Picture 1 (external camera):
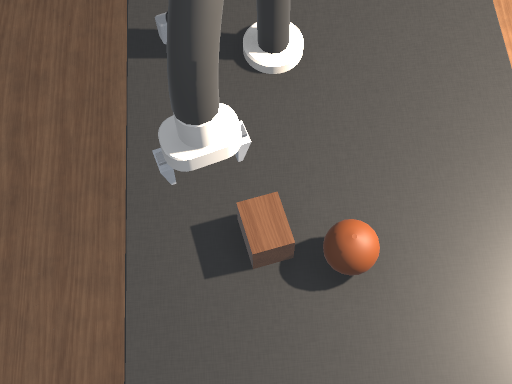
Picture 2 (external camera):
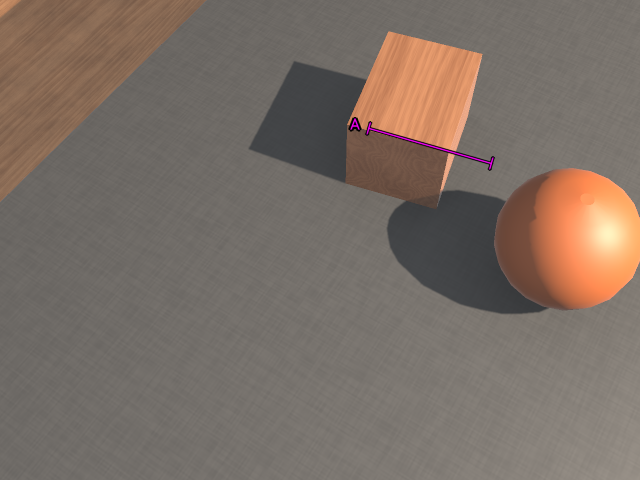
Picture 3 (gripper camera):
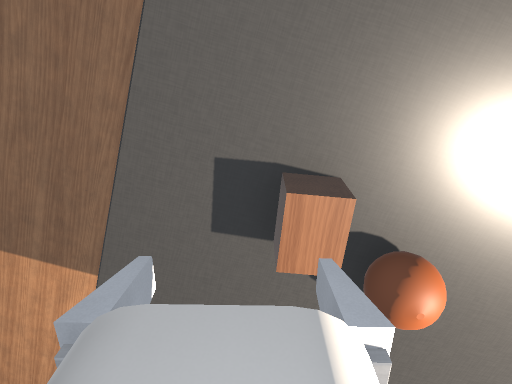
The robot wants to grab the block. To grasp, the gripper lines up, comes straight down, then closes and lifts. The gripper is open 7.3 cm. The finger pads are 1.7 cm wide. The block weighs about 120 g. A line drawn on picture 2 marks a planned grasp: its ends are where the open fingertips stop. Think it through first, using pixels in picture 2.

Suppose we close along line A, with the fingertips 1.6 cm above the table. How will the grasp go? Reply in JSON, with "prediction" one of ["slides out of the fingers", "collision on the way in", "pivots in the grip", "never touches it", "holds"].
Open fingertips: (368, 128) and (491, 163)
Way in: a finger hits the block at (369, 74).
Answer: {"prediction": "collision on the way in"}
